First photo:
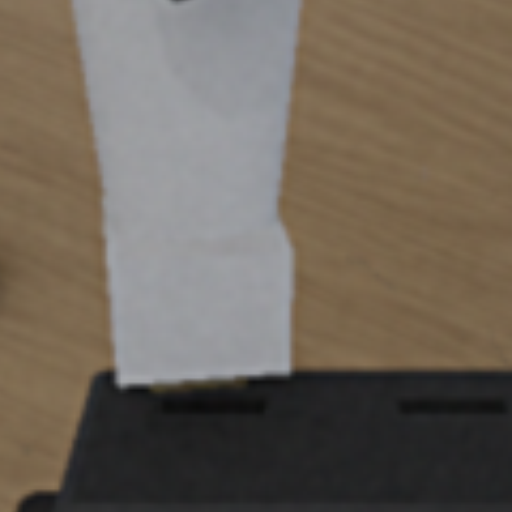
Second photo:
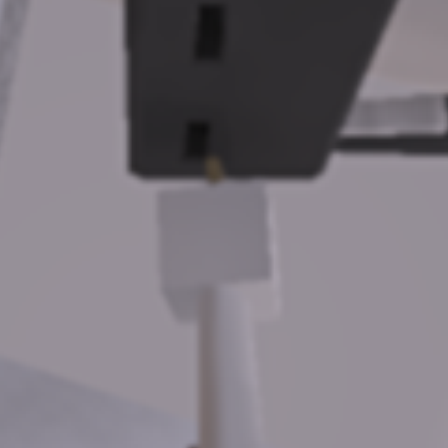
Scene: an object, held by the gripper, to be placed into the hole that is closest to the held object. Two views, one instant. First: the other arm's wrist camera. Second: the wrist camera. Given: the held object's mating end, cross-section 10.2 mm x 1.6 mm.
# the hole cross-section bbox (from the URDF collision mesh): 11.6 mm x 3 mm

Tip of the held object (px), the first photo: [197, 384]
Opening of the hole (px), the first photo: [212, 403]
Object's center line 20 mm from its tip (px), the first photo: [193, 211]
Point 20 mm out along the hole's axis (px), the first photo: [204, 235]
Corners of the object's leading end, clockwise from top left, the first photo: [151, 384], [242, 377], [244, 385], [152, 392]
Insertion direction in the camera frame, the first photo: [0.00, 0.85, 0.52]
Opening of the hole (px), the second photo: [196, 142]
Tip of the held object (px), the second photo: [216, 174]
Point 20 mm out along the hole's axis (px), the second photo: [198, 283]
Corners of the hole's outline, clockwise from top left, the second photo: [187, 122], [210, 122], [204, 160], [183, 160]
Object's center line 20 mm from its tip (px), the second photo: [223, 314]
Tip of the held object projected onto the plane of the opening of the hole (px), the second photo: [215, 146]
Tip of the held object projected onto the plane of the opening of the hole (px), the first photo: [199, 416]
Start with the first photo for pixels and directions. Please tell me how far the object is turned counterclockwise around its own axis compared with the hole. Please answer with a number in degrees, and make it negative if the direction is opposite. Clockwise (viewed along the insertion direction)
11
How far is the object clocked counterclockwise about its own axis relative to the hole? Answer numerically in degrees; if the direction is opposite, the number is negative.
11
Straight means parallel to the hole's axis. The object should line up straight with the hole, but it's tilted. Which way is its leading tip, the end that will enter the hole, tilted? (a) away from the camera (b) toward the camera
a
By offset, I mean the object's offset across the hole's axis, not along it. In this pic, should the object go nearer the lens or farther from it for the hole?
Farther
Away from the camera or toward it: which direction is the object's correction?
Away from the camera.
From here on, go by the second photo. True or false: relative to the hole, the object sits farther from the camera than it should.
True
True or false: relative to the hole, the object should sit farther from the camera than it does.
False
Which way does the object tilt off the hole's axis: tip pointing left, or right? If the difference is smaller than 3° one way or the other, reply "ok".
ok
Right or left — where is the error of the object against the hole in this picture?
Right
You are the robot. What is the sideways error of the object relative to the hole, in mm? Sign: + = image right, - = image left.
+3 mm
